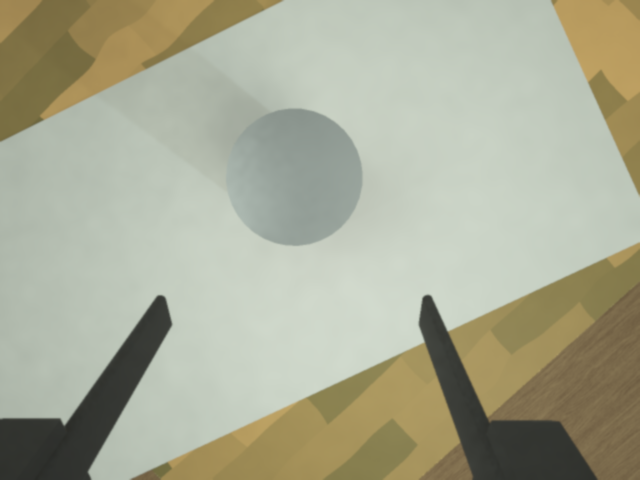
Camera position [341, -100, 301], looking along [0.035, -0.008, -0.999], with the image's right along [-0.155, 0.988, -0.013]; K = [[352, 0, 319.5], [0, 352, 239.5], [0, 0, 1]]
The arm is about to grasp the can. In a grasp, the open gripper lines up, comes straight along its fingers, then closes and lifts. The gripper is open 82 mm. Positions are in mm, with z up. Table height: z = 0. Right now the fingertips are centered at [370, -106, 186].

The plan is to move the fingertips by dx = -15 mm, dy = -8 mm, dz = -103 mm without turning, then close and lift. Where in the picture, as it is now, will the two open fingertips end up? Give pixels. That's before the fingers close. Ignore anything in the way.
[233, 245] and [365, 245]

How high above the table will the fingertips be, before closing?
83 mm

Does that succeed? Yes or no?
No

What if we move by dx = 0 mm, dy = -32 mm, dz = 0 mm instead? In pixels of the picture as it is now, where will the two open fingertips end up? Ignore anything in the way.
[75, 294] and [322, 294]
